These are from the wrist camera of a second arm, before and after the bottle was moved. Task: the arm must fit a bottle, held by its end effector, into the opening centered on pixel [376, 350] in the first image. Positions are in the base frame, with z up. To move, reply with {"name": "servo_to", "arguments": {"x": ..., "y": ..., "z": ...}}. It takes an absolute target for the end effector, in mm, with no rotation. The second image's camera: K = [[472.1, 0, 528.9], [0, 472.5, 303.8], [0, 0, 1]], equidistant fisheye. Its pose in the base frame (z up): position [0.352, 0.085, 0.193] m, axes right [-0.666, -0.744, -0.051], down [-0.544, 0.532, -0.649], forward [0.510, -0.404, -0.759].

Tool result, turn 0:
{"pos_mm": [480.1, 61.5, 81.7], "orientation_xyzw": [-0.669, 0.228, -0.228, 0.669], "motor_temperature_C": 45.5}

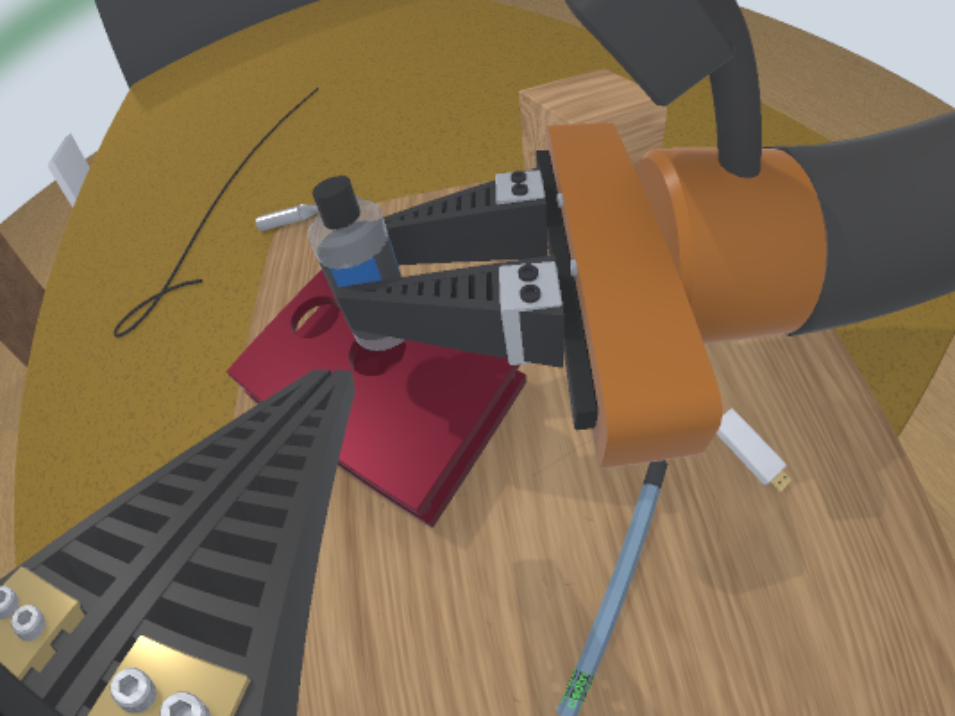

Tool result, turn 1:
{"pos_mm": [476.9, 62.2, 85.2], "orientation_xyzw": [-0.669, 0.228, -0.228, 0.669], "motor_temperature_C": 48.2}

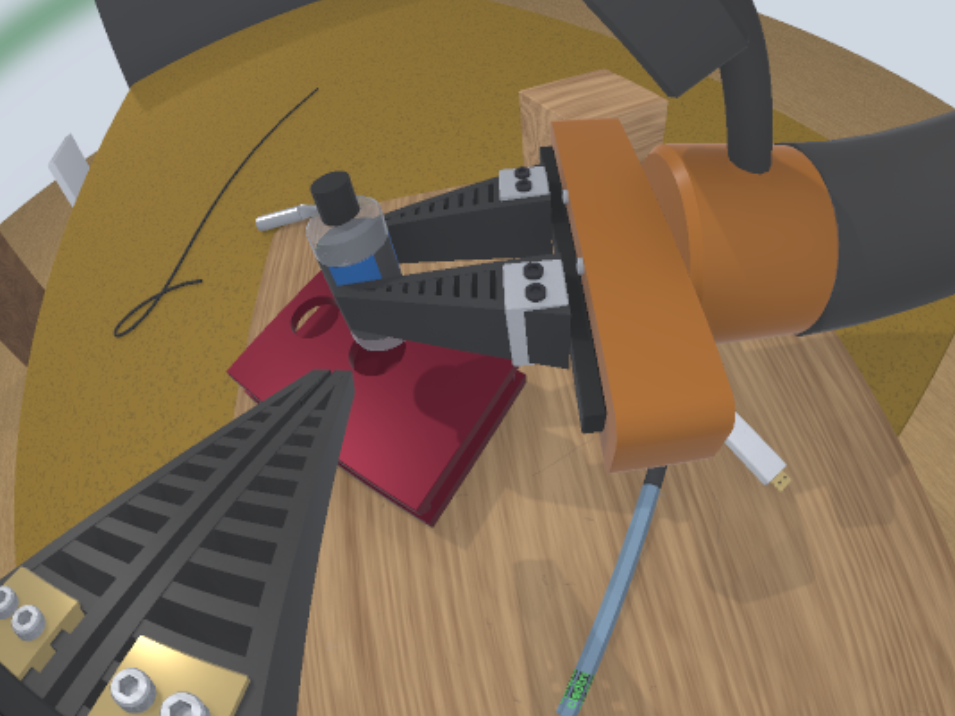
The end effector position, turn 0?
[480.1, 61.5, 81.7]
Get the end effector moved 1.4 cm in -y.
{"name": "servo_to", "arguments": {"x": 476.9, "y": 48.2, "z": 85.2}}
